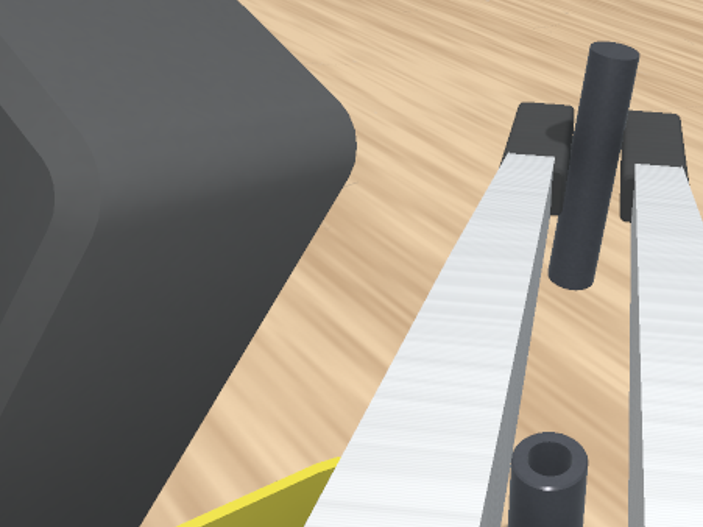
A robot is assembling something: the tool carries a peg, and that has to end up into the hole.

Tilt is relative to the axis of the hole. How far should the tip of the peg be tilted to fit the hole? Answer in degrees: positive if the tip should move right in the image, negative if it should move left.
+6.2°
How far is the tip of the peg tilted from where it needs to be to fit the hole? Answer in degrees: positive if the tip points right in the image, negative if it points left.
-6.2°
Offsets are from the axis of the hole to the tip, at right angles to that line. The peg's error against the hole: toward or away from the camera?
Toward
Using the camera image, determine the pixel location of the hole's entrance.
(549, 458)
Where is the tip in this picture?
(570, 276)
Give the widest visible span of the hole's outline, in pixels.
46
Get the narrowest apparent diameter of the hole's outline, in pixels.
34
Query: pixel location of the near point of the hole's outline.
(548, 476)
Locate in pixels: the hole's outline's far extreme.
(551, 441)
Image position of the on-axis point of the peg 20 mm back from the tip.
(589, 179)
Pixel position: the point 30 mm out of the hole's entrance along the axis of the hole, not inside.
(558, 330)
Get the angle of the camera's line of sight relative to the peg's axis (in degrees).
57.3
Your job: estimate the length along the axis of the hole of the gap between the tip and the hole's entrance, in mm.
43.5
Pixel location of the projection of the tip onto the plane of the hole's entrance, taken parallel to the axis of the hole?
(557, 468)
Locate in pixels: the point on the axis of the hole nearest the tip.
(562, 268)
